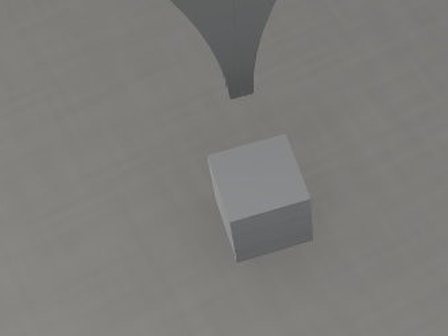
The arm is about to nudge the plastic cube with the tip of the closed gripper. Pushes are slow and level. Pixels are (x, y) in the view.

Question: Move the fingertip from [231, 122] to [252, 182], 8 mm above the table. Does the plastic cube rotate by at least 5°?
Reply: No
